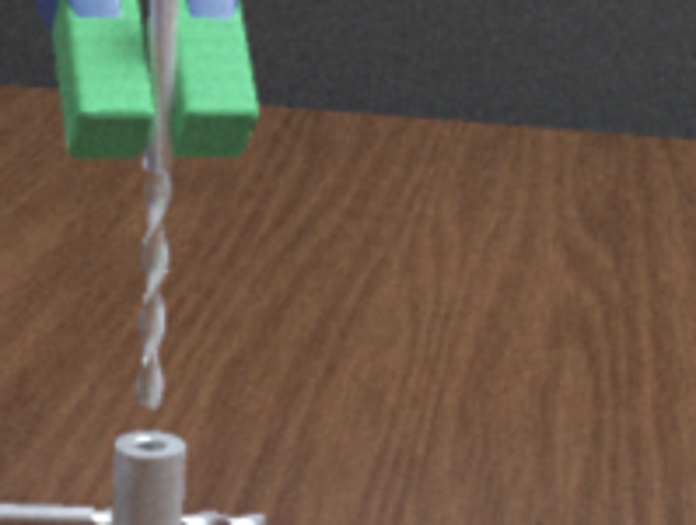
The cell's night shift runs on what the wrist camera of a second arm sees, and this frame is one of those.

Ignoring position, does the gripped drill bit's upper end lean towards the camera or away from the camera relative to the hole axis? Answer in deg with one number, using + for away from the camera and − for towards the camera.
0
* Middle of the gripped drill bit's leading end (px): (148, 403)
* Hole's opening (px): (149, 444)
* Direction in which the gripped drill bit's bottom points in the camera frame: [-0.05, 0.95, 0.30]
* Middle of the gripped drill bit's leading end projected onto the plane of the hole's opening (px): (146, 444)
